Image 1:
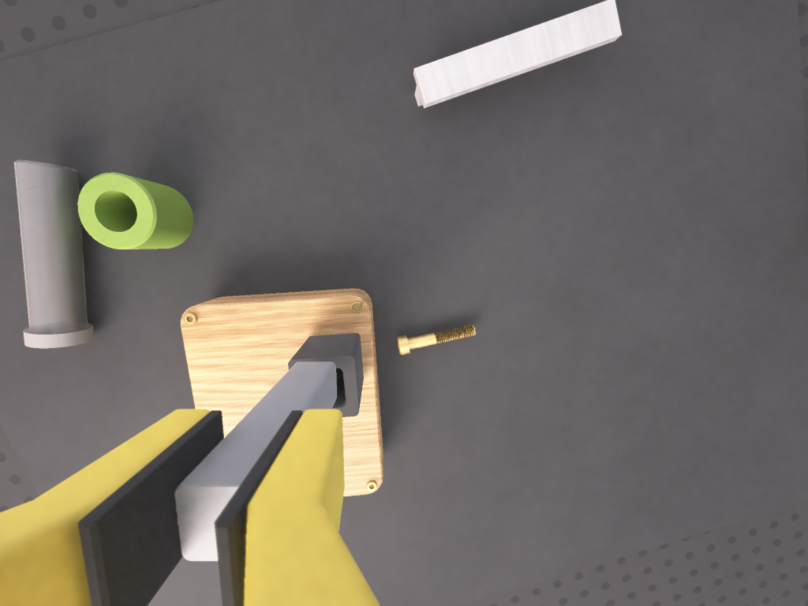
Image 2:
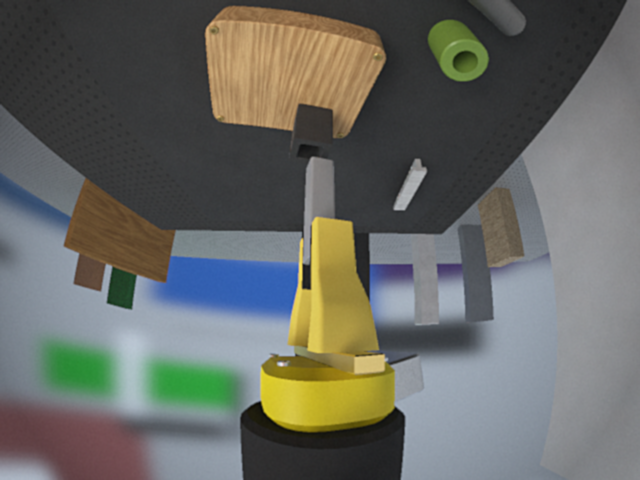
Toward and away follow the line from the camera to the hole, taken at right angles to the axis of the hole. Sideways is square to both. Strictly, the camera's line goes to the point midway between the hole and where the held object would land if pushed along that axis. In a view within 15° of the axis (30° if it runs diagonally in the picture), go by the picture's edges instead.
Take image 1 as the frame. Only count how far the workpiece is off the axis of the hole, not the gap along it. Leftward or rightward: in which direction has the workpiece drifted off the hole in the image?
Leftward
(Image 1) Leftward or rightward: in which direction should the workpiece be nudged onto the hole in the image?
Rightward
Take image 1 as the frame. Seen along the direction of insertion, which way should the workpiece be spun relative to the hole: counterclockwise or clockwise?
It should be spun counterclockwise.
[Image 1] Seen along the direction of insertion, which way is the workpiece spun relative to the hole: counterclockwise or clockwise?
It's spun clockwise.
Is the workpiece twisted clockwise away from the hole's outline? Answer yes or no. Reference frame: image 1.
Yes
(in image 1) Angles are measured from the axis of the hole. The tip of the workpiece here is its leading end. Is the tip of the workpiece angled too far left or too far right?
Too far right
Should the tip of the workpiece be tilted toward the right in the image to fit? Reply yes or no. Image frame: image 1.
no
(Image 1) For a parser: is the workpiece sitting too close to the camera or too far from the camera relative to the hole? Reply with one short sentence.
It is too close to the camera.
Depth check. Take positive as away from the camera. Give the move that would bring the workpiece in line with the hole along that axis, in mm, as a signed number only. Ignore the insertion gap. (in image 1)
+5.4
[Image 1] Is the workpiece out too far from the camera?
No
